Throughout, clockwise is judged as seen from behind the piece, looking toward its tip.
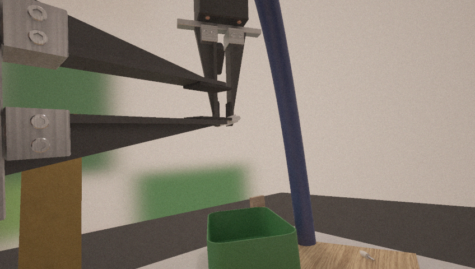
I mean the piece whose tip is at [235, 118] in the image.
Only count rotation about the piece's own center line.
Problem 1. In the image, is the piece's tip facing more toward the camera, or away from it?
toward
